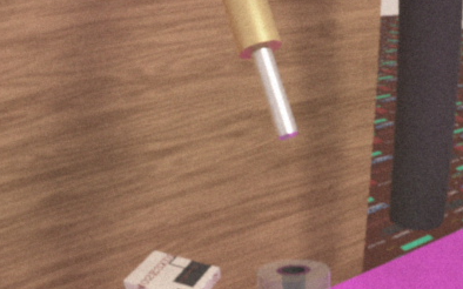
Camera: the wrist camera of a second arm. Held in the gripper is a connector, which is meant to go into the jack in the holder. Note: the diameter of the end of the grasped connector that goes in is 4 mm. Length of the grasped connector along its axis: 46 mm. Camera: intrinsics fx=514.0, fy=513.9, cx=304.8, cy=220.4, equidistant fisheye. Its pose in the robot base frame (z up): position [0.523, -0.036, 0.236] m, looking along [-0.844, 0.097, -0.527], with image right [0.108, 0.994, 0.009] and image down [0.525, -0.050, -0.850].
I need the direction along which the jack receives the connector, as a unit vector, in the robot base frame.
[0.33, 0.00, -0.94]
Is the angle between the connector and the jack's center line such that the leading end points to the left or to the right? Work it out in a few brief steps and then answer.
Leading end at (288, 138)
20 mm back along its center line: (257, 40)
If it were straight, that would be at (285, 30)
The difference has a component of 29.1 px to the left
At about 5.37 px/mm, that's 29.1 / 5.37 = 5.4 mm
Its back end leans asin(5.4 / 20) = 16° that way, so its leading end points to the right
So: Right
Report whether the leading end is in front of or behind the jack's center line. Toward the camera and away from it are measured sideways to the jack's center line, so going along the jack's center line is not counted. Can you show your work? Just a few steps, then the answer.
Leading end at (288, 138), jack at (293, 270)
Gap along the axis ≈ 24.4 mm
Pushed straight in, it lands at (293, 265)
Its miss has a component of 4.8 px away from the viewer
Scale that way ≈ 1.61 px/mm
Offset = 4.8 / 1.61 = 3.0 mm
So: Behind
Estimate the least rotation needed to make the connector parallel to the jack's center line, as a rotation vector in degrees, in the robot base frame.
[-14, 13, -5]
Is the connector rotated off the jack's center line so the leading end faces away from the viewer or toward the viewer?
Toward
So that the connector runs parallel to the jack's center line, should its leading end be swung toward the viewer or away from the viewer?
Away
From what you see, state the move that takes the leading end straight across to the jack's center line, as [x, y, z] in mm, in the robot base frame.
[2.8, -0.2, 1.0]
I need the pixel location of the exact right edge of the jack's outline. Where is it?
(305, 269)
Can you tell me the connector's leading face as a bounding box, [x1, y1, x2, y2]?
[281, 135, 296, 140]
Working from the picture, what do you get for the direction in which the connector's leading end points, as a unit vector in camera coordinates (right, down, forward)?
[0.30, 0.95, 0.02]
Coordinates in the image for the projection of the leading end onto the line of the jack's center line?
(289, 139)
